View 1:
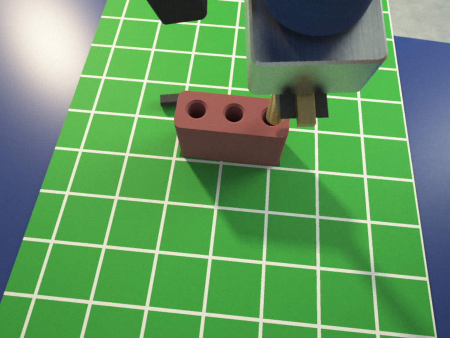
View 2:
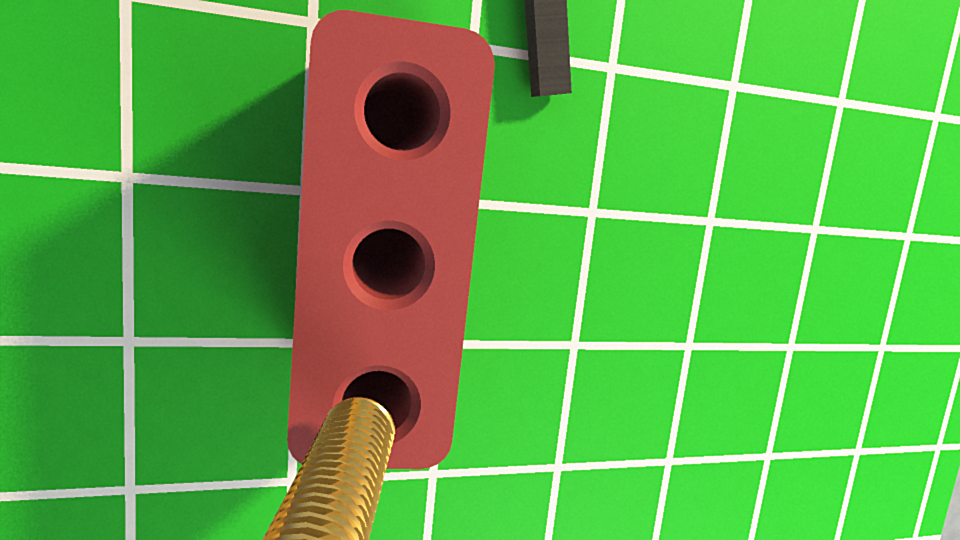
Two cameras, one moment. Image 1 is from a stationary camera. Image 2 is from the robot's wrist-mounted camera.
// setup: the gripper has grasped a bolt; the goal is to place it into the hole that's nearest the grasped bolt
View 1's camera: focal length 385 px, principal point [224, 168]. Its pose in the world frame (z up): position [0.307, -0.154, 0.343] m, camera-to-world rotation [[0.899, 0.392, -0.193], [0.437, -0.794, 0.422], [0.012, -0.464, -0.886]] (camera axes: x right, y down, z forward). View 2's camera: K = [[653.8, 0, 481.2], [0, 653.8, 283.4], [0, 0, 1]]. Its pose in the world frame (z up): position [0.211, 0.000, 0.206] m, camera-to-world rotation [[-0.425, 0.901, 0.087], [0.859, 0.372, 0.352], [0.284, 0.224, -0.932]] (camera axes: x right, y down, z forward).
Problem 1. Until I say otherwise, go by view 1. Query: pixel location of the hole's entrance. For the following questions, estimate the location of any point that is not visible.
[271, 116]
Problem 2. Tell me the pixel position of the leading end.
[275, 116]
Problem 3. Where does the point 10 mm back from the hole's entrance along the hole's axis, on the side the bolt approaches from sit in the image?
[273, 110]
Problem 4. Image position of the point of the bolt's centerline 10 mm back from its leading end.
[276, 112]
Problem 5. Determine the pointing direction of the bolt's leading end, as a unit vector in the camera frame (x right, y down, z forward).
[0.01, 0.21, 0.98]
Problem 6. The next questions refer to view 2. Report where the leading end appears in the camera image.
[359, 429]
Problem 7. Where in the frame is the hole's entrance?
[377, 406]
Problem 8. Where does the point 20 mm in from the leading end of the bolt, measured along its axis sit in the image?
[342, 474]
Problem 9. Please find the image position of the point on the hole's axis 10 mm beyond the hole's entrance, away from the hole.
[379, 425]
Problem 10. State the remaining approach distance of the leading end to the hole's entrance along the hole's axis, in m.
0.0075 m
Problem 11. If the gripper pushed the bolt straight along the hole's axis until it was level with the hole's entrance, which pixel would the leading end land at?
[359, 415]
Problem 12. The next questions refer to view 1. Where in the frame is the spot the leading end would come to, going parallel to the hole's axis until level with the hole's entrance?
[274, 121]
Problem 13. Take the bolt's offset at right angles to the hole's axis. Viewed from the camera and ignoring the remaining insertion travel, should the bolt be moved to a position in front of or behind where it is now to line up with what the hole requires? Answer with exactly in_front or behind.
behind
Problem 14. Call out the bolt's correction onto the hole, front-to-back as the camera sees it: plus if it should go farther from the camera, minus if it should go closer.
+3.7 mm
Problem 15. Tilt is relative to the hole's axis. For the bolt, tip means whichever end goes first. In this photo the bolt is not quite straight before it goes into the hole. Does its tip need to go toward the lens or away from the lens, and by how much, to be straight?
Toward the lens, 10°
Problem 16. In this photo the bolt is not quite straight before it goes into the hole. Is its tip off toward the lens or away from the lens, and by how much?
Away from the lens, 10°
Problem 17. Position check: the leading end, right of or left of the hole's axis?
Right
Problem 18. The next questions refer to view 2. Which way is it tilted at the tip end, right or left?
right
